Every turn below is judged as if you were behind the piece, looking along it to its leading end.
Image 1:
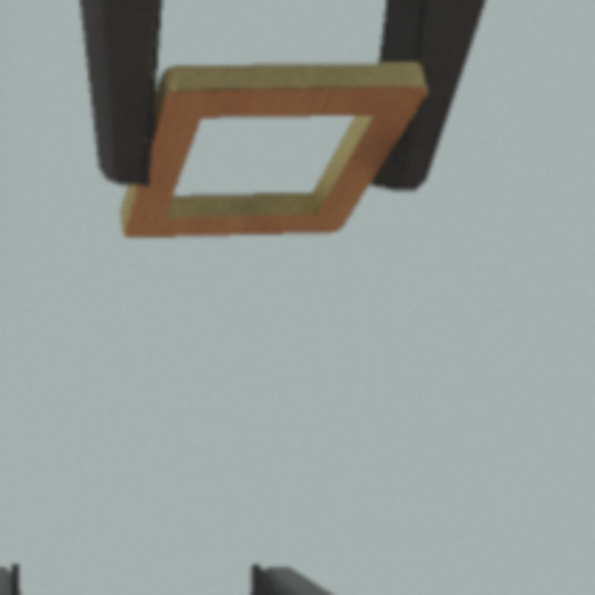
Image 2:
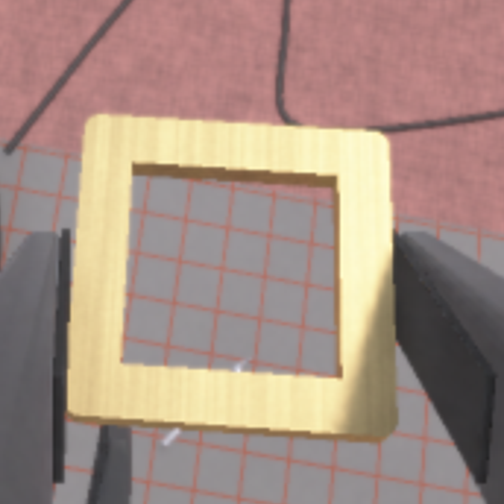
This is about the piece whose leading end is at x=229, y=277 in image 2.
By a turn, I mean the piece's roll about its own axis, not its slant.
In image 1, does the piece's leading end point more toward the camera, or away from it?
Toward

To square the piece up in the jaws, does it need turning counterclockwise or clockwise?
Counterclockwise
